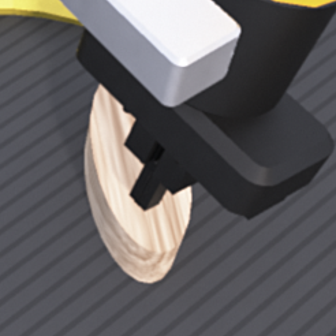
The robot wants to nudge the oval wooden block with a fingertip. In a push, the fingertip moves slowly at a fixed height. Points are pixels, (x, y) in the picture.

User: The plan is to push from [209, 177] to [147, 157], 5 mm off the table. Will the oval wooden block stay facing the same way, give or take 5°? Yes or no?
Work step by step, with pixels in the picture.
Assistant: In the picture, it goes mostly left.
The center of mass is at [134, 172]. Projected to the push's height, it's at [131, 183].
The push's line passes above the center of mass.
Pushing left, above the center of mass, turns it counterclockwise.
Answer: No
